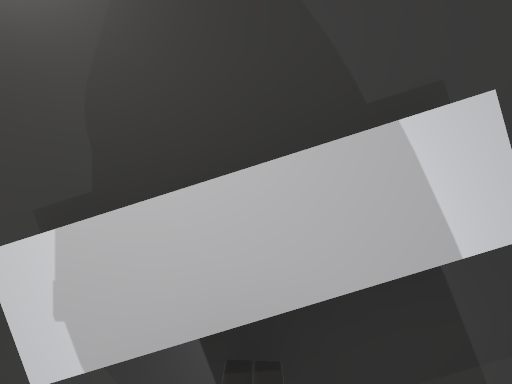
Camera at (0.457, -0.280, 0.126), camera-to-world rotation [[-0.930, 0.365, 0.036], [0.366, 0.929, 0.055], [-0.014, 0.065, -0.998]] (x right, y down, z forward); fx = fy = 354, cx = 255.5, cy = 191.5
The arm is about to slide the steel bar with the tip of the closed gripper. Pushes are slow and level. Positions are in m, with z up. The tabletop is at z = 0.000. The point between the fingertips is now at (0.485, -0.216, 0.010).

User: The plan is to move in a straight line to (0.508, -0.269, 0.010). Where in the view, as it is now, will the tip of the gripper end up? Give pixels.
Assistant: (129, 255)

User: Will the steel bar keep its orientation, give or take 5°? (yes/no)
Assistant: no
